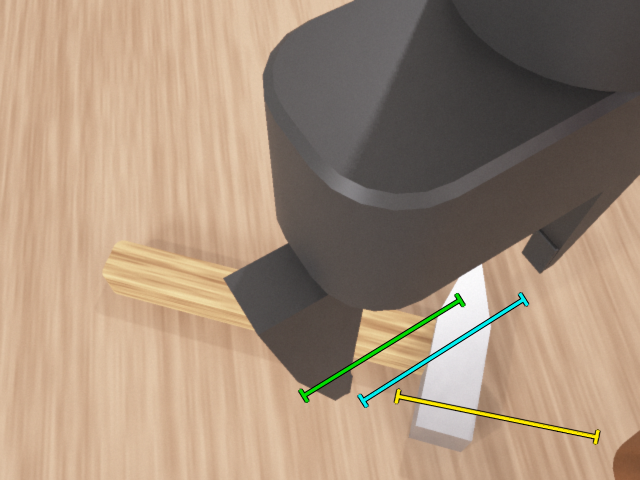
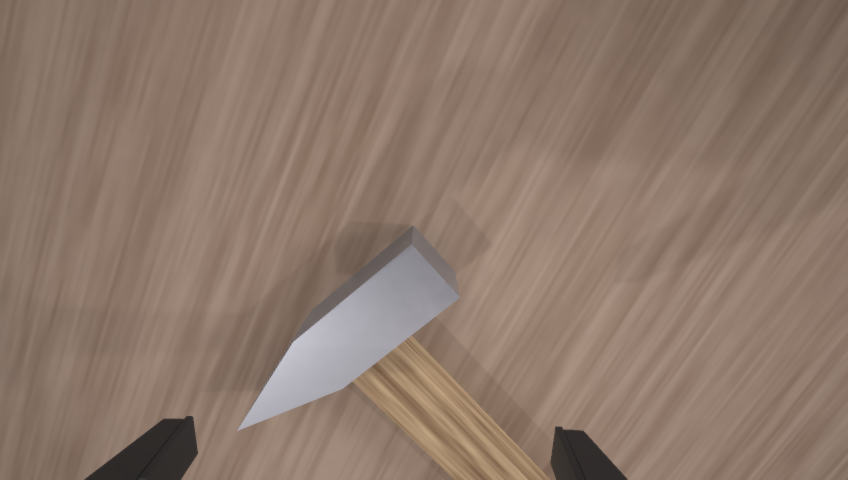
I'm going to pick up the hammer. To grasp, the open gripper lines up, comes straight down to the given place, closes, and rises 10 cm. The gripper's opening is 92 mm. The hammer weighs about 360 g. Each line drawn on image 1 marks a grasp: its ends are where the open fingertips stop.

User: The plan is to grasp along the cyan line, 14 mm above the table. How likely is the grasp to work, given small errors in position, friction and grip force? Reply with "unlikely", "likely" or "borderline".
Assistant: likely
